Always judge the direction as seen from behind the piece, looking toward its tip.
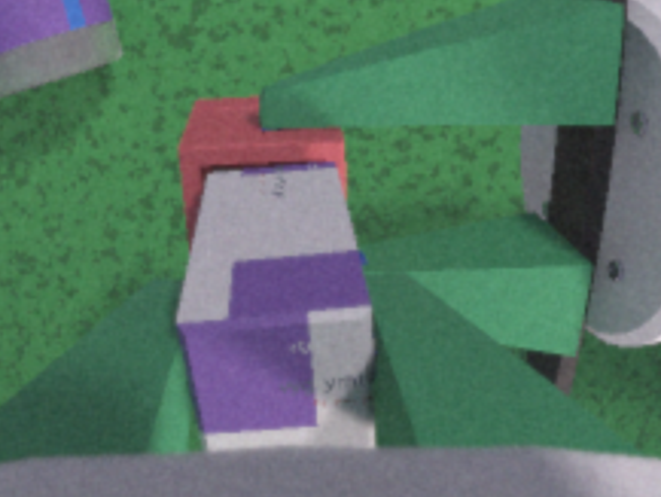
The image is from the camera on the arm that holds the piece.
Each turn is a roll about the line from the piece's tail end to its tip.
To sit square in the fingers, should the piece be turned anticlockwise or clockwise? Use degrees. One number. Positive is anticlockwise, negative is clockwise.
-4
